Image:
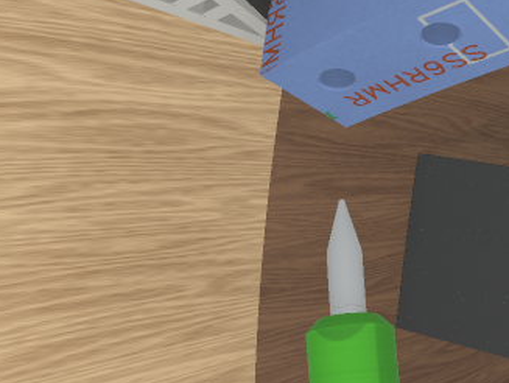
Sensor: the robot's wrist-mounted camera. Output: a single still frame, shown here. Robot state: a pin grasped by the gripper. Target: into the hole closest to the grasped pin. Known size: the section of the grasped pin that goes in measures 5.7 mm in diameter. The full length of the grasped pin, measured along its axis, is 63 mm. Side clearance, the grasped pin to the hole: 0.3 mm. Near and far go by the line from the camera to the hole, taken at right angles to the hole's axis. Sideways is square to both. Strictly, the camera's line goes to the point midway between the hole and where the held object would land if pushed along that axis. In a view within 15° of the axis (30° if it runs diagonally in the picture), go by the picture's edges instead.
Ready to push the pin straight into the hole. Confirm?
No. Tilt the pin's back end 4° left and 6° to the near side, pivoting on its leading end. Shift the pin 2 mm left and 1 mm to the far side. Then guide it straight in.

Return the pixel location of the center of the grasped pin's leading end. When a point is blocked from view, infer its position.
[341, 200]

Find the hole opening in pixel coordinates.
[337, 80]

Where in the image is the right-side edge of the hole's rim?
[355, 80]

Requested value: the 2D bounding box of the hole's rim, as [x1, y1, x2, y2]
[319, 69, 355, 89]

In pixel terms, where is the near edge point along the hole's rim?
[337, 69]

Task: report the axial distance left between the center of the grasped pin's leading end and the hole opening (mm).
24 mm

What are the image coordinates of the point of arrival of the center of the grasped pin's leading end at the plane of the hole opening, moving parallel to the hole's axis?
[347, 76]
